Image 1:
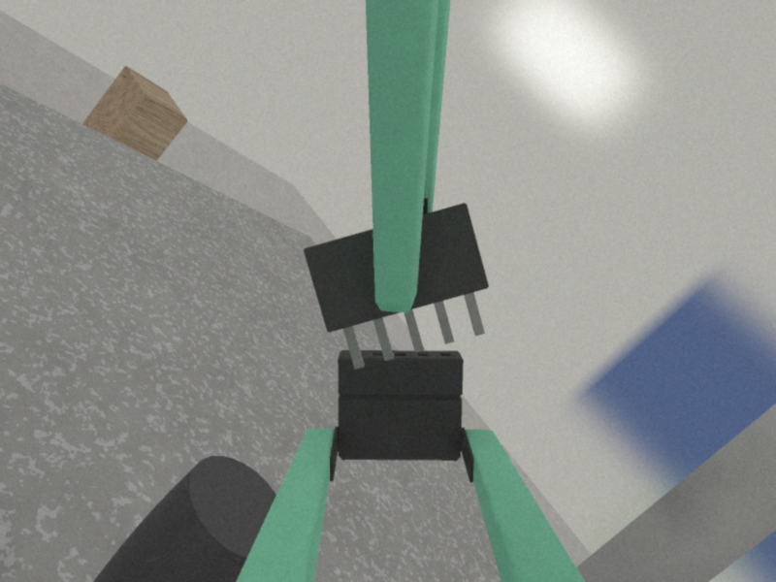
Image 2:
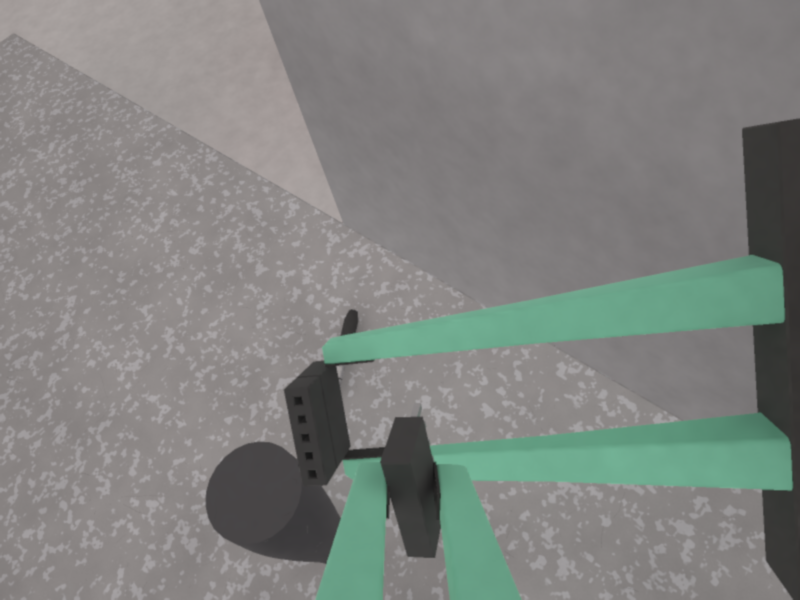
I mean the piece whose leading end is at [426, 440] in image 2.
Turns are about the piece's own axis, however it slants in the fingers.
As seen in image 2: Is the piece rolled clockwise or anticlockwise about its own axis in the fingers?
Anticlockwise

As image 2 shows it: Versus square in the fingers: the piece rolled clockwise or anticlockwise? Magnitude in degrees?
14° anticlockwise
